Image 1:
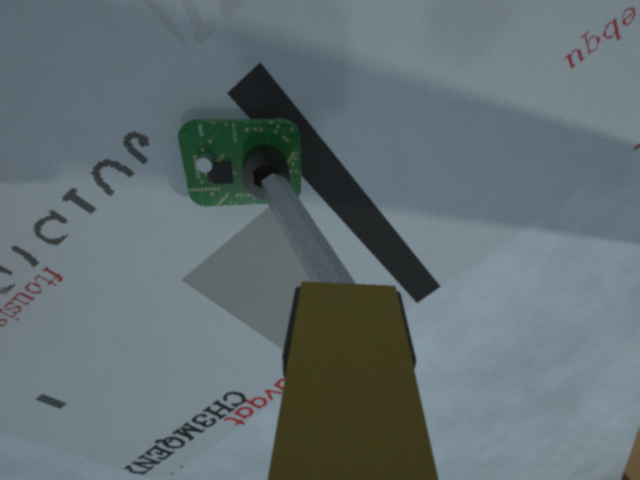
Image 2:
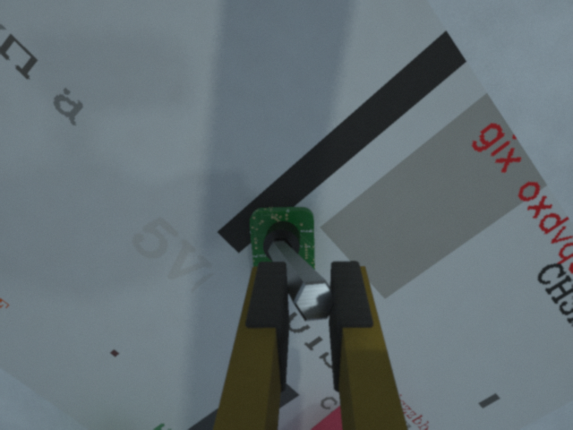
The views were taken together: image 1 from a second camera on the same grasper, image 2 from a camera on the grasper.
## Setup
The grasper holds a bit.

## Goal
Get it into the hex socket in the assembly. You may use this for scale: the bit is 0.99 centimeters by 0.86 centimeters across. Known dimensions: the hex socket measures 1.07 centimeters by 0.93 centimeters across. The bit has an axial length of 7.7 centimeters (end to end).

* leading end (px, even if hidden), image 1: (272, 184)
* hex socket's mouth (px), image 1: (266, 177)
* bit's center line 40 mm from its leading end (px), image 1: (317, 258)
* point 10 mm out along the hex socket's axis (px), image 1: (266, 186)
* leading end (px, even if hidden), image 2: (278, 250)
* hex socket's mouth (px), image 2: (281, 246)
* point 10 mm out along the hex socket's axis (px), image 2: (279, 255)
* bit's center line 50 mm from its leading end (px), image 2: (295, 273)
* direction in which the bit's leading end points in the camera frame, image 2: [-0.19, -0.02, 0.98]
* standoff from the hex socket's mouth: 9 mm
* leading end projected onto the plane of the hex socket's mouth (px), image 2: (280, 242)
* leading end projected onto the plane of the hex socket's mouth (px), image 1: (272, 176)
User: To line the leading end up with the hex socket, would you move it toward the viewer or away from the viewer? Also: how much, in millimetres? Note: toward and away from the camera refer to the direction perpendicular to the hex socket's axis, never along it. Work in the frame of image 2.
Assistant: away, 2 mm
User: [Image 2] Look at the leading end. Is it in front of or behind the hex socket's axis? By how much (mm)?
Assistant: in front, 2 mm
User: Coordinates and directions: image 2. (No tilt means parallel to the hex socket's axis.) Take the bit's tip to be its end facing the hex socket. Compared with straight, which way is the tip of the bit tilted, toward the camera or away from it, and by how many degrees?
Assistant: Away from the camera, 18.2°
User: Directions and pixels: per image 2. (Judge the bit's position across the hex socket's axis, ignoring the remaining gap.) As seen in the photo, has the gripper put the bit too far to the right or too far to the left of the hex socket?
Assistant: It has put it too far to the left.
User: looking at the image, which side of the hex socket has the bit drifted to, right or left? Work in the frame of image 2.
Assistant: left
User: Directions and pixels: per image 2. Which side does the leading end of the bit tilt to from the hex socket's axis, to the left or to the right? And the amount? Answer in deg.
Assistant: left, 7.7 deg
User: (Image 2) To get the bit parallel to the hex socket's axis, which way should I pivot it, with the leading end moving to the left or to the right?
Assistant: right
